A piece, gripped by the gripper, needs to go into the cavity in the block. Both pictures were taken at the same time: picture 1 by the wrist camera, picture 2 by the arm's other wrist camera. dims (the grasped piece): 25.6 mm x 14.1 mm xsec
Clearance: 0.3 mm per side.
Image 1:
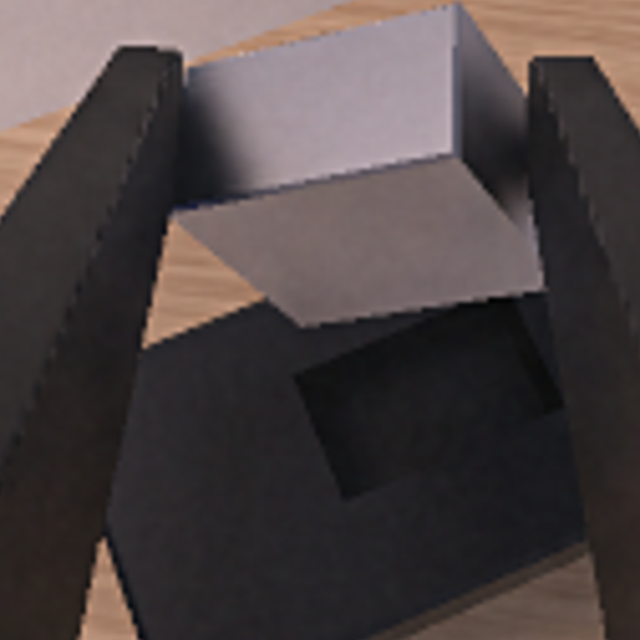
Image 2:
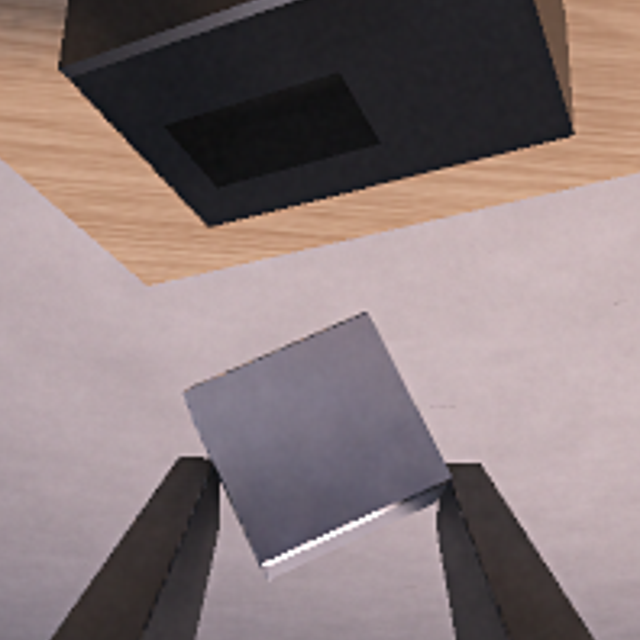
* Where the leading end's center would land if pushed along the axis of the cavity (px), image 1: [414, 337]
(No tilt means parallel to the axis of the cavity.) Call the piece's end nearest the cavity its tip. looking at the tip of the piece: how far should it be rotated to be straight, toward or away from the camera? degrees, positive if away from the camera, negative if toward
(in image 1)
+2°
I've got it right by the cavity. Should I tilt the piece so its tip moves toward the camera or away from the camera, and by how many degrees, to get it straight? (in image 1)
Tip away from the camera, 2°
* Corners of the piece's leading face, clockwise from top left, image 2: [184, 389], [363, 312], [357, 348], [195, 419]
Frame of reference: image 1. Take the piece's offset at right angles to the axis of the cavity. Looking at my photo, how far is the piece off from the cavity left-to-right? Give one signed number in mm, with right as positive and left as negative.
-2.7 mm
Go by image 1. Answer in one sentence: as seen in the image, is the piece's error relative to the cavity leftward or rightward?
Its error is leftward.
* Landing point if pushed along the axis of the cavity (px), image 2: [285, 162]
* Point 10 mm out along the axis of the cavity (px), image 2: [269, 195]
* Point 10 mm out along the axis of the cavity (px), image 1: [433, 367]
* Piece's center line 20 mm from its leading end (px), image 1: [334, 134]
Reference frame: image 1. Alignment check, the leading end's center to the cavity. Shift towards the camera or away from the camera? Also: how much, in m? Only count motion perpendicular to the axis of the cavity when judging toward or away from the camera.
Towards, 0.0055 m
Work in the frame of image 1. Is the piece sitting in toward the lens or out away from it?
out
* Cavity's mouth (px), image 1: [428, 390]
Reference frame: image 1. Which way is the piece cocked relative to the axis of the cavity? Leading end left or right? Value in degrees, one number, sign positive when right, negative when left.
+28
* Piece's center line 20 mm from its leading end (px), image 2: [340, 501]
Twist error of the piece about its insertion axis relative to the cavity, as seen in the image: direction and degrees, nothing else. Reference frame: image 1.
clockwise 24°
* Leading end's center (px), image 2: [276, 367]
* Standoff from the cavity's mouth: 0.0329 m
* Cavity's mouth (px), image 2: [273, 134]
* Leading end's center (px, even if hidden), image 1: [431, 237]
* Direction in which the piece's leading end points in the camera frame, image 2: [-0.43, -0.89, 0.19]
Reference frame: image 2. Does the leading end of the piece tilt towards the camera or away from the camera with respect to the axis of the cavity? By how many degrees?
Towards, 6°
